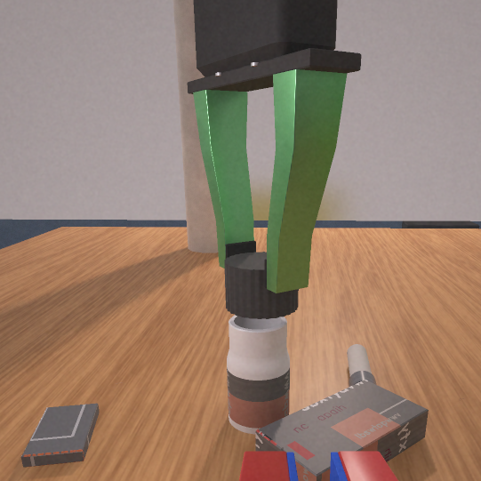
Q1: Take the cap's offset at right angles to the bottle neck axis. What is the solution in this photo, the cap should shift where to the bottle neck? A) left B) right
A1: A
